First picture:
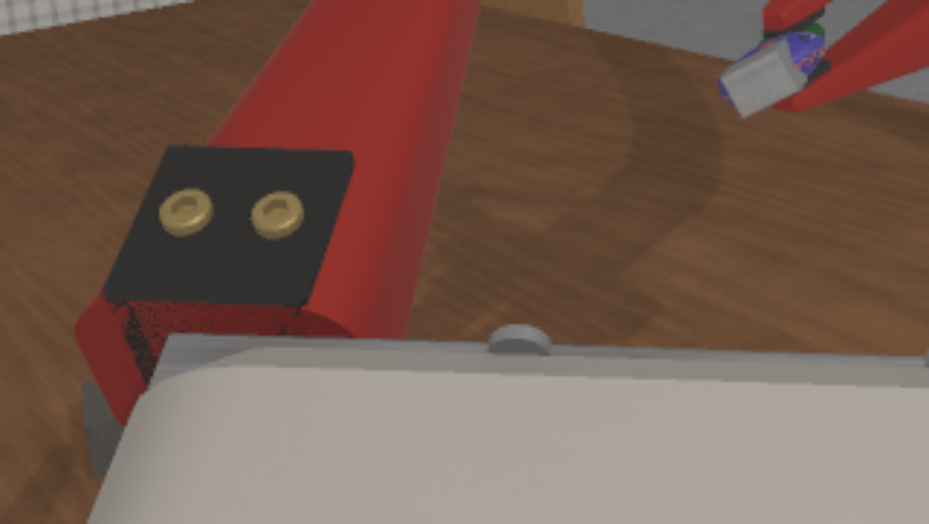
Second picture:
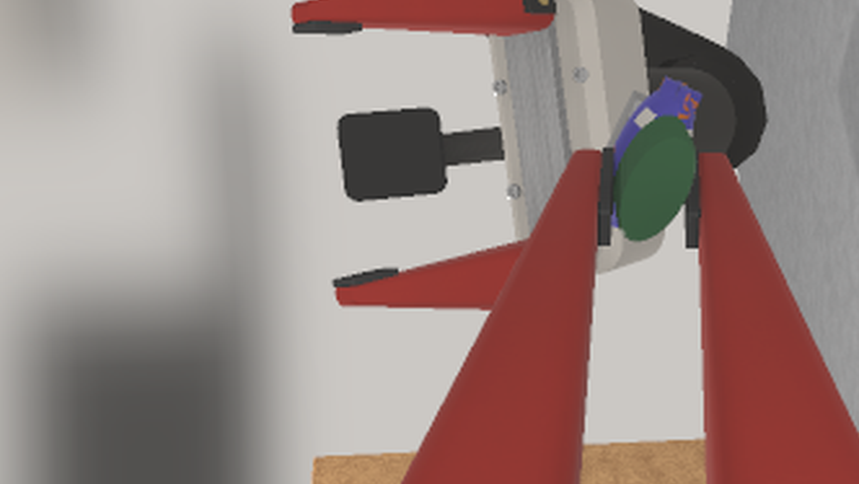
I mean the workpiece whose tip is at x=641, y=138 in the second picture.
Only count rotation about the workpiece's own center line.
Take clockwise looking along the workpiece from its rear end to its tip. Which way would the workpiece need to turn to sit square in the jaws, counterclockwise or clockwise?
Counterclockwise
